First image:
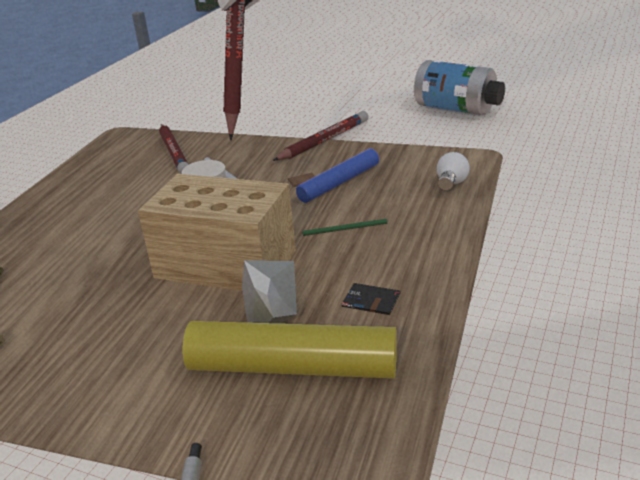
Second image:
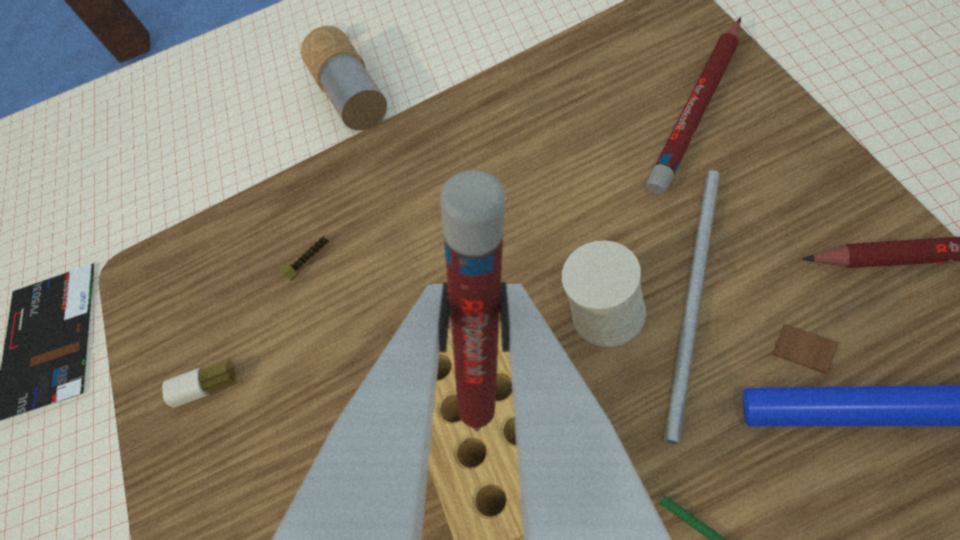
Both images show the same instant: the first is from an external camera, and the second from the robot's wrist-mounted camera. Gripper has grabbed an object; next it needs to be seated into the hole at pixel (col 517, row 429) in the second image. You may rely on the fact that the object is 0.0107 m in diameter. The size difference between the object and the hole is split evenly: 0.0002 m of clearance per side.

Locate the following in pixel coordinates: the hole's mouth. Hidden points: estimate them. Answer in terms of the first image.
(230, 192)
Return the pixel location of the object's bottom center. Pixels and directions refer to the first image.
(230, 140)
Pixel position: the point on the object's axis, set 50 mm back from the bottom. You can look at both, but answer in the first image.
(233, 58)
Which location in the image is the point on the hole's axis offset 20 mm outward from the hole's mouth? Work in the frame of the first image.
(226, 165)
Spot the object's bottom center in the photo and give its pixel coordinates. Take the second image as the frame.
(476, 429)
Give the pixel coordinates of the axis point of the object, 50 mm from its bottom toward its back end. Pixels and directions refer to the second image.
(475, 365)
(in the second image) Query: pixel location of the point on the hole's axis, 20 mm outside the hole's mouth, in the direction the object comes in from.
(506, 411)
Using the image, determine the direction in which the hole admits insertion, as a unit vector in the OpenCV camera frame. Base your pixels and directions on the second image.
[0.24, 0.49, 0.84]
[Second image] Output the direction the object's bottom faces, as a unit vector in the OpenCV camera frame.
[0.00, 0.51, 0.86]
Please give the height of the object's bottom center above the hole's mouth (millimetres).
43 mm
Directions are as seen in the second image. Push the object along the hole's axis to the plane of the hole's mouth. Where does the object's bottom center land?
(505, 467)
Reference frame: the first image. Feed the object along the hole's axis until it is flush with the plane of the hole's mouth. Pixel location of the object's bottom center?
(239, 200)
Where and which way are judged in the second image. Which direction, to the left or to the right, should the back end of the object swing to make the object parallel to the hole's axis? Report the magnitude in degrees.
left, 14 degrees
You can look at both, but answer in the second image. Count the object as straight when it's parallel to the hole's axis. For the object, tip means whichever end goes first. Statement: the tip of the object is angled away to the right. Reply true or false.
false
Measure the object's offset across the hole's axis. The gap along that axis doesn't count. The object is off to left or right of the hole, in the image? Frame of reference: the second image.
Left
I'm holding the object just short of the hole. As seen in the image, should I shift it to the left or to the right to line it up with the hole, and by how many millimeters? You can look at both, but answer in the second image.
To the right, 5 mm
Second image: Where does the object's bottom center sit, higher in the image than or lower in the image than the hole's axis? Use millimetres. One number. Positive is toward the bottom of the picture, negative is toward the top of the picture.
14
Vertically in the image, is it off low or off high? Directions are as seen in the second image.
Low
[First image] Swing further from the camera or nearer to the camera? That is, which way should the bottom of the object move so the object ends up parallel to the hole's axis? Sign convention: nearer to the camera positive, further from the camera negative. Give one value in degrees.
-9
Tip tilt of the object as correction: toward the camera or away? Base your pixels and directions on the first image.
As correction, the tip should be tilted 9° away from the camera.
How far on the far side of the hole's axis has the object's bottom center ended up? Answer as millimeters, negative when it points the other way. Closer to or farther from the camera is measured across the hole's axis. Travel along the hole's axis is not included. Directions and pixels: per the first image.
-13
